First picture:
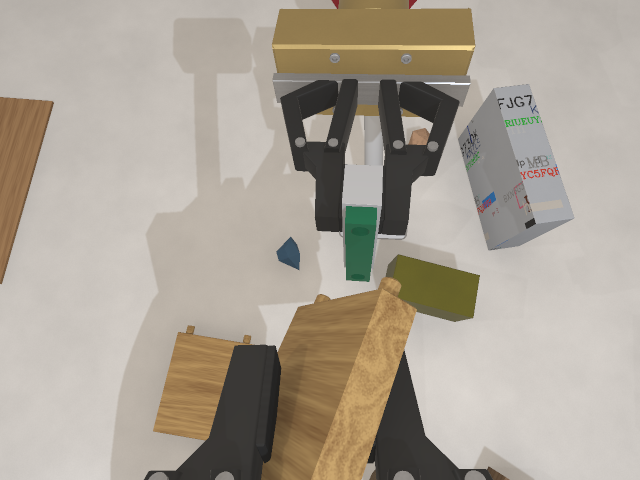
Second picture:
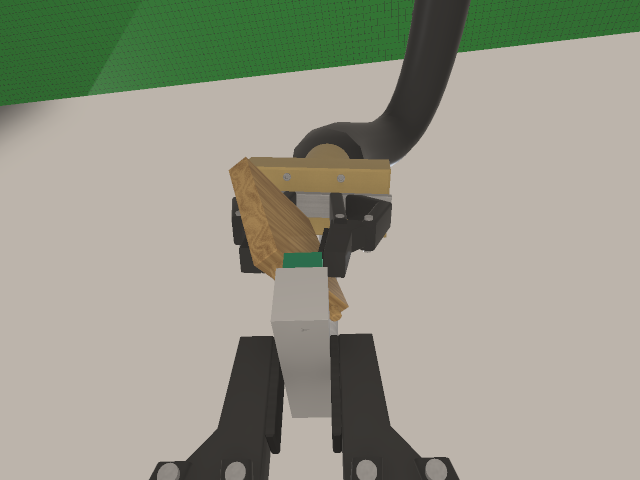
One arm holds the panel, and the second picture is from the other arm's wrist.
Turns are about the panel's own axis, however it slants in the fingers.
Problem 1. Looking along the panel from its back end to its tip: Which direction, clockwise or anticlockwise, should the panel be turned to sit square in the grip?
Anticlockwise
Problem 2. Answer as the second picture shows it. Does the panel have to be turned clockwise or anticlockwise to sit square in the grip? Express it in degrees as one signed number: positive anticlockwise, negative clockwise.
-31
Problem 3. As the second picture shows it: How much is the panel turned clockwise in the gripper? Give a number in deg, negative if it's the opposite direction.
-31
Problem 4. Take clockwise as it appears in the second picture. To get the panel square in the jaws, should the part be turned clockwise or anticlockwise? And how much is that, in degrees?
31 degrees clockwise
